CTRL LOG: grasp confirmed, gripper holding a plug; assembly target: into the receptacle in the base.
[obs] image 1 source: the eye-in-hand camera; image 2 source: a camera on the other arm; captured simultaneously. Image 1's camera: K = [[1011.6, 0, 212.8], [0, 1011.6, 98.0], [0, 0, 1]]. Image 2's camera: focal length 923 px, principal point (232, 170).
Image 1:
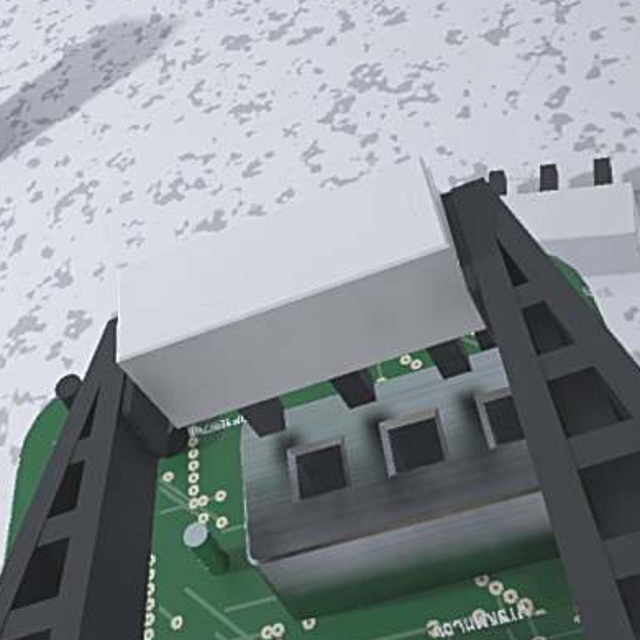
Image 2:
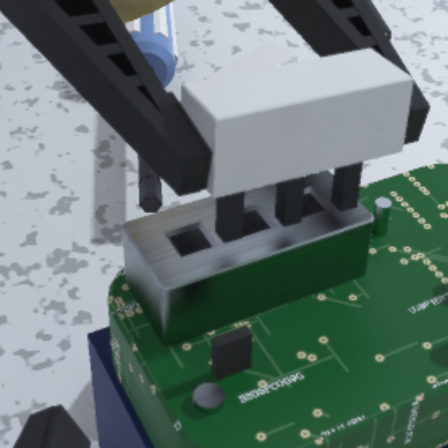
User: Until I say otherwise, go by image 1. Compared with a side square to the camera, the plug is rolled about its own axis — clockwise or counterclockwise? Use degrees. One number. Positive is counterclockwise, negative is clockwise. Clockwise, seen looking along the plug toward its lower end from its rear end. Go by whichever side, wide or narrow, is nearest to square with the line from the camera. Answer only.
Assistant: -20
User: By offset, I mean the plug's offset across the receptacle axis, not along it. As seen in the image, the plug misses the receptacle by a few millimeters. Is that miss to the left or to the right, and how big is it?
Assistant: To the left, 3 mm
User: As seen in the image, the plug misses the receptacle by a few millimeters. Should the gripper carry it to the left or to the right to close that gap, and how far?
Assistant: To the right, 3 mm
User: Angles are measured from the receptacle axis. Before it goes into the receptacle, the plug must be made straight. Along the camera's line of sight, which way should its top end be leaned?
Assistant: Away from the camera
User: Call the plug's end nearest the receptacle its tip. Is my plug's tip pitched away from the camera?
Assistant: Yes.
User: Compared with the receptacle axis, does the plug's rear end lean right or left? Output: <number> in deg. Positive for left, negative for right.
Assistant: 4
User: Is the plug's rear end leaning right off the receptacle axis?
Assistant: no
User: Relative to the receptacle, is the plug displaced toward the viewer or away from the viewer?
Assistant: Away from the viewer
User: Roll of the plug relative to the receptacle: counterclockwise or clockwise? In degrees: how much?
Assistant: clockwise, 1 degree
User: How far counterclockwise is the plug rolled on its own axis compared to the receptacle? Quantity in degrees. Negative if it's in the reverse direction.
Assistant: -1
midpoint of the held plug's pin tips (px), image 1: (361, 392)
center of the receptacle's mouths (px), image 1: (413, 441)
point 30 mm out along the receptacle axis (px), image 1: (330, 276)
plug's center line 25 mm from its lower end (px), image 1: (280, 273)
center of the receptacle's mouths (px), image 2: (249, 220)
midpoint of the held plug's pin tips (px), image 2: (287, 219)
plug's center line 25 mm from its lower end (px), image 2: (298, 96)
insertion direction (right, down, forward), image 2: [-0.02, 0.80, 0.60]
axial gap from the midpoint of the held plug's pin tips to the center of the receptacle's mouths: 3 mm
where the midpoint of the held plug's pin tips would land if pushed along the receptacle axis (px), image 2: (286, 233)
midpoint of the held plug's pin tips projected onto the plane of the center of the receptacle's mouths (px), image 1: (369, 407)
